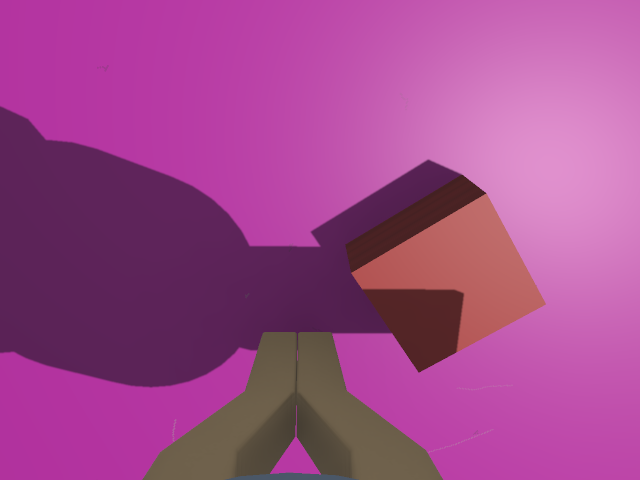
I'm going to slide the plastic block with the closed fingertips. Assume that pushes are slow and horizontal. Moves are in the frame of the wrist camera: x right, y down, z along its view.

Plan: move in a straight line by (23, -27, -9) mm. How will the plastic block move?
It slides, and turns clockwise by about 40° (seen from above).

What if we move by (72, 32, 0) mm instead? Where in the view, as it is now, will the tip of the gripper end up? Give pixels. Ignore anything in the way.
(575, 477)
